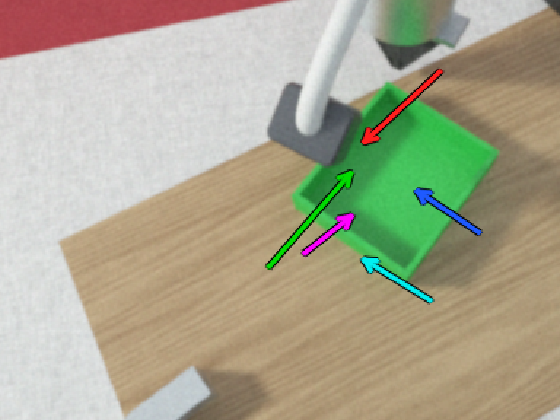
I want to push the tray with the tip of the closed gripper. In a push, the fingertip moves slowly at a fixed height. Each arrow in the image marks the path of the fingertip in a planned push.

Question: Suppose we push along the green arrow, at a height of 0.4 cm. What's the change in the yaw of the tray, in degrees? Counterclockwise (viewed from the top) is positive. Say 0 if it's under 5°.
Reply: -16
